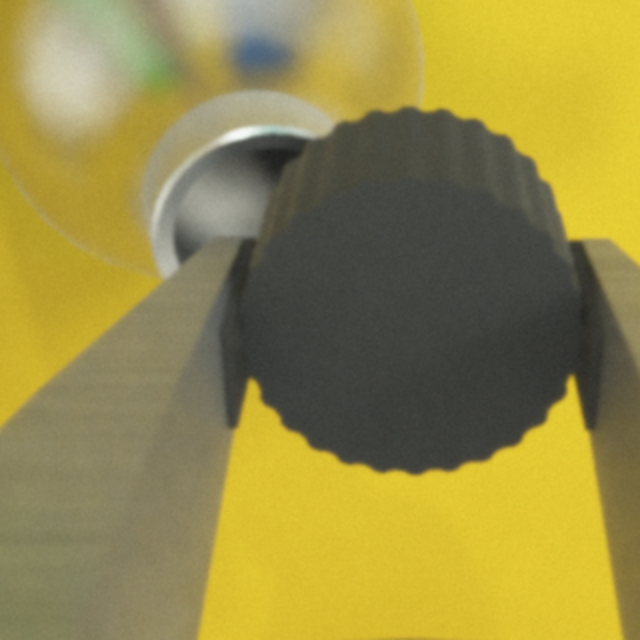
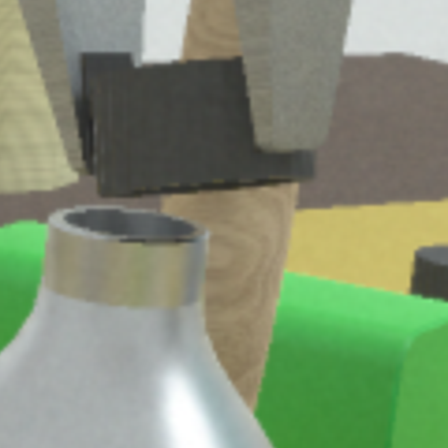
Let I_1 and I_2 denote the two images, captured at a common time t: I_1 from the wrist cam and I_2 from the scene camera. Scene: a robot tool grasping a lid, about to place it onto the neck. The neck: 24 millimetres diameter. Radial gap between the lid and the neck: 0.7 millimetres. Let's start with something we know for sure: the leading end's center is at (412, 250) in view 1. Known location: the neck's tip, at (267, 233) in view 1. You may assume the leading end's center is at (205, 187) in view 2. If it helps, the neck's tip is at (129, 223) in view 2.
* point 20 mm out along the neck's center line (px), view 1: (306, 337)
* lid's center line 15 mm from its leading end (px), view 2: (199, 83)
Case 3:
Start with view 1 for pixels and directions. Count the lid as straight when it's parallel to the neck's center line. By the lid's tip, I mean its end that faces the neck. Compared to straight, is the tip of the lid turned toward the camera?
No
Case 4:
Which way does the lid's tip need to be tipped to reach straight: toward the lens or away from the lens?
Toward the lens, by 9°.
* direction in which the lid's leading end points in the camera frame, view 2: [0.07, 1.00, 0.05]
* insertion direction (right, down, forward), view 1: [-0.28, -0.51, 0.82]
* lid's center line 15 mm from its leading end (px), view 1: (412, 324)
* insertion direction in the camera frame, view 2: [-0.05, 0.95, 0.30]
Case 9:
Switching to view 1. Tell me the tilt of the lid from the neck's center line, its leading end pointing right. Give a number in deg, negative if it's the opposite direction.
14
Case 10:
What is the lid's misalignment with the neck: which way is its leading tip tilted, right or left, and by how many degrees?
Right, 14 degrees
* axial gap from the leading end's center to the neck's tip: 7.9 mm
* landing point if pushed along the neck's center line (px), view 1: (392, 214)
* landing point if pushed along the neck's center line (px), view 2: (199, 241)
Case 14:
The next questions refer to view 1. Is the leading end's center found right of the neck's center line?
yes
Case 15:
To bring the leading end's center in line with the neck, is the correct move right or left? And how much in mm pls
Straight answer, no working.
left, 12.8 mm
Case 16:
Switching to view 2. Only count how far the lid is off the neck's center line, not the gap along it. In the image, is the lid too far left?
No
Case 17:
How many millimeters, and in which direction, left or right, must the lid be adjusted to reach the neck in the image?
10.4 mm, left
